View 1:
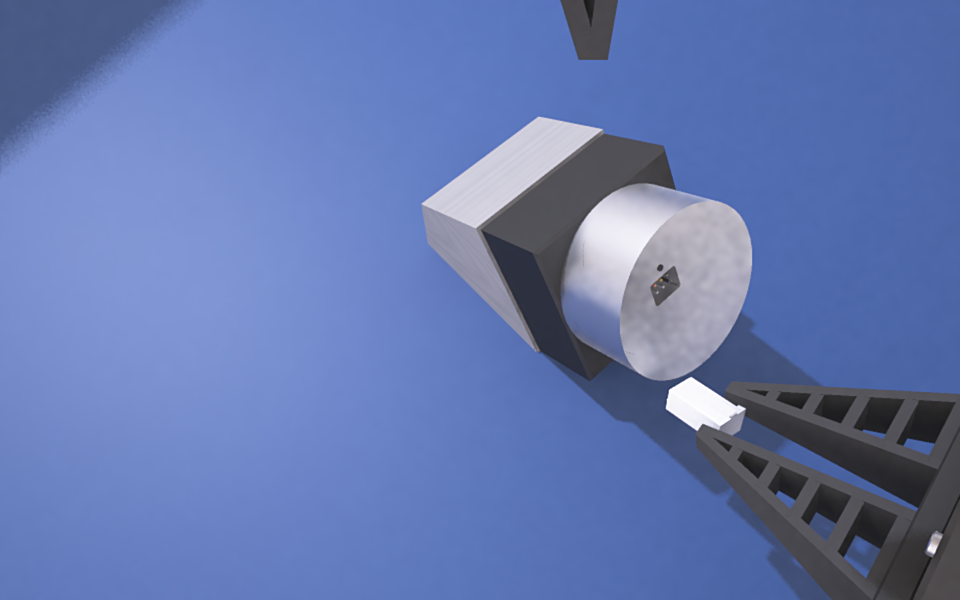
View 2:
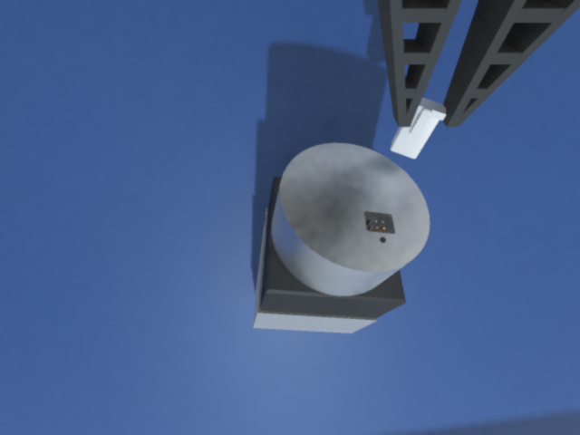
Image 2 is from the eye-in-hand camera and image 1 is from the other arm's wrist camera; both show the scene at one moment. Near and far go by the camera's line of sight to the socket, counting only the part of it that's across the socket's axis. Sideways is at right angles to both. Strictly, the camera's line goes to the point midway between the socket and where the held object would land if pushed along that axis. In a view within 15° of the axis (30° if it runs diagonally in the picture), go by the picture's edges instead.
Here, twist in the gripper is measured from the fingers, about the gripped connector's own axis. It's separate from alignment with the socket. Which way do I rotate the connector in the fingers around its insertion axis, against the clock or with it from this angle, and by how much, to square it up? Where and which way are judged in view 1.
Against the clock, 20.5°

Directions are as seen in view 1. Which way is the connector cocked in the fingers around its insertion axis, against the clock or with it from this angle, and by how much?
With the clock, 20.5°

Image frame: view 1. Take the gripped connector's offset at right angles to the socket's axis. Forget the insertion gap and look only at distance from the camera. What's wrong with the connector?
Too far from the camera.

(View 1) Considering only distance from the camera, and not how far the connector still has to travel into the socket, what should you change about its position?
Move it closer to the camera

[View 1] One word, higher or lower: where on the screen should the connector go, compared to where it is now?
higher

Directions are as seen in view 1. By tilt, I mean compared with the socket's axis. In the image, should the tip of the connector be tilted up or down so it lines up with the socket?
down

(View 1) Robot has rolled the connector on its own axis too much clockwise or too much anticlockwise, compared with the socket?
clockwise

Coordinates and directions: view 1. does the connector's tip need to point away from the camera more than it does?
yes
